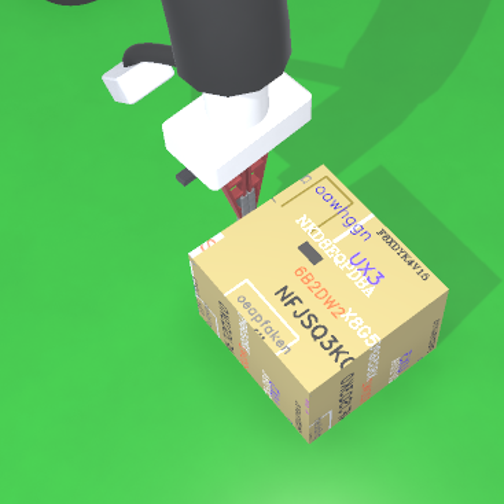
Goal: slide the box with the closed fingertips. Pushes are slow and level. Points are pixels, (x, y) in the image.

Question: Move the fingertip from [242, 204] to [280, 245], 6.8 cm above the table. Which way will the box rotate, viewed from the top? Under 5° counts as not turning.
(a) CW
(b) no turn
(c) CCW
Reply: b
